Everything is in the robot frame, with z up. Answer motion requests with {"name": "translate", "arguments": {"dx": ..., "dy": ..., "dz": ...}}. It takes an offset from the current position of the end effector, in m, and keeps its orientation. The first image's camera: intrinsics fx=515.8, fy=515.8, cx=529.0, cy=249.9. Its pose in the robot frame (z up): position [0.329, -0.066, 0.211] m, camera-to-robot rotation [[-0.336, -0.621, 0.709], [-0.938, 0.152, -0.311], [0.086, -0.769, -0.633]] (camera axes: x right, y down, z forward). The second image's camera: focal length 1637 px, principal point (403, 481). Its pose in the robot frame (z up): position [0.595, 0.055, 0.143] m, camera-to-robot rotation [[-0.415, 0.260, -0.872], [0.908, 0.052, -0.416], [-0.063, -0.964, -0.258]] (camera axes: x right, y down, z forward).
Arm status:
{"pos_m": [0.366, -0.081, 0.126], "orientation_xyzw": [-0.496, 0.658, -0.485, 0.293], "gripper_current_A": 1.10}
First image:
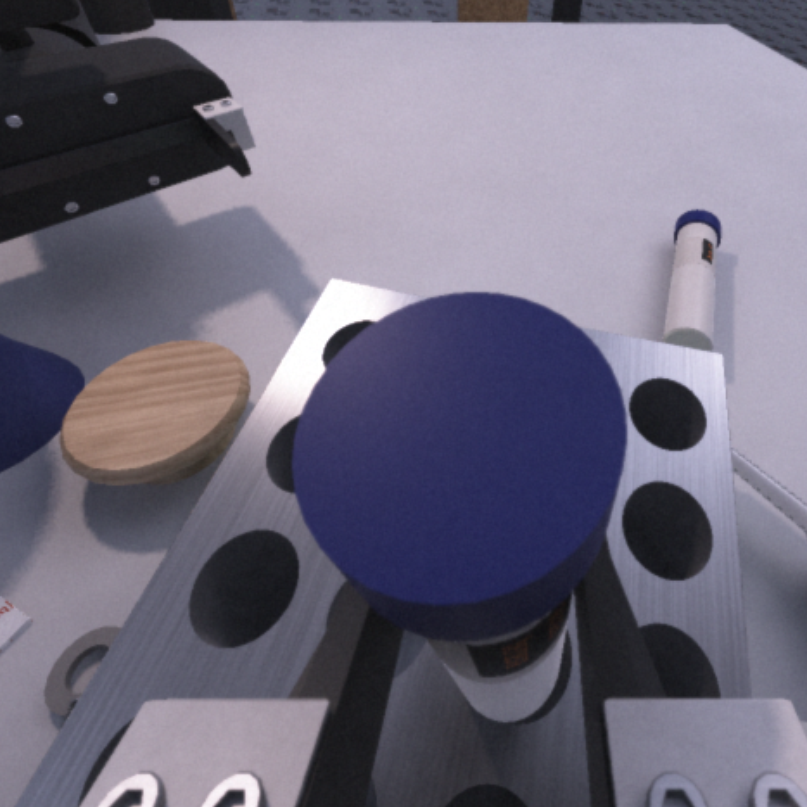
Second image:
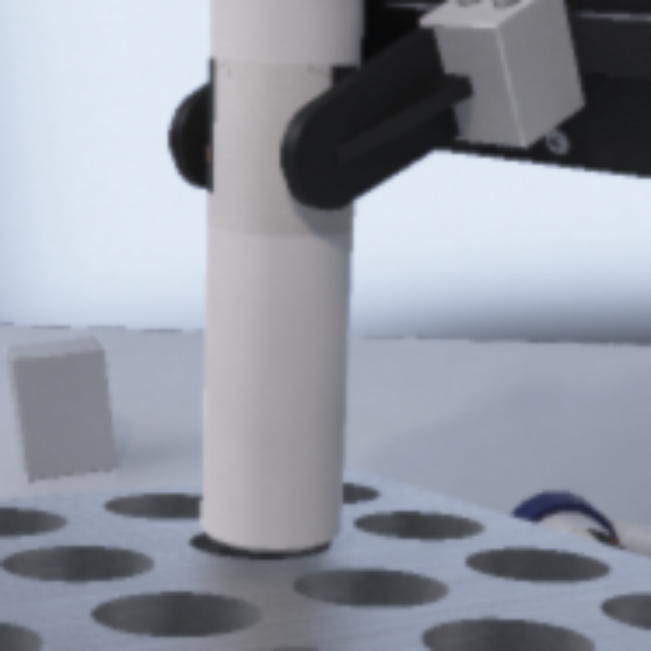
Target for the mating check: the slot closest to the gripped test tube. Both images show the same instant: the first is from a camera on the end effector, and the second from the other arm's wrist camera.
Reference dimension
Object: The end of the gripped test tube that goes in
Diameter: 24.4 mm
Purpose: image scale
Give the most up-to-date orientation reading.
[-0.496, 0.658, -0.485, 0.293]
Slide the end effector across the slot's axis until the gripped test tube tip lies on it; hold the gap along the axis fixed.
{"name": "translate", "arguments": {"dx": -0.001, "dy": -0.003, "dz": 0.000}}
